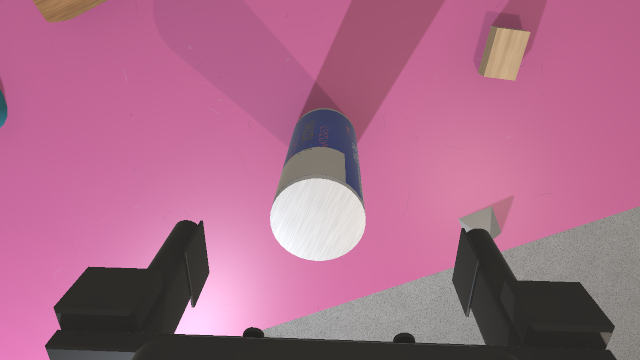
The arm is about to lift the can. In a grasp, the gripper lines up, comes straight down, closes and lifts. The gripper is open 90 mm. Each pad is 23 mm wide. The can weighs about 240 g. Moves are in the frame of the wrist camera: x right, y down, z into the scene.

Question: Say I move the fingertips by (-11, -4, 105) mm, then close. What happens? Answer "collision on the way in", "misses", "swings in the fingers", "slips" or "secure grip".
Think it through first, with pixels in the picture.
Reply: Open fingertips: (234, 213) and (381, 217)
Their height above the table: 112 mm
Way in: clear.
The fingers overlap it by 22 mm from their tips.
Width at the pads: 53 mm
Once gripped, the pads press on it head-on.
Weight: about 240 g
Center of mass: (321, 171), 9 mm horizontally from the middle of where it's gripped
The pads can hold that.
Answer: secure grip

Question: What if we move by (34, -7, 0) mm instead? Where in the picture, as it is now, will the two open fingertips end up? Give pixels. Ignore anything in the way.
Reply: (299, 227) and (550, 234)

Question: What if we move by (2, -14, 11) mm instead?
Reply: (219, 207) and (451, 213)

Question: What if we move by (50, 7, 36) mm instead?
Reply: (339, 250) and (543, 256)
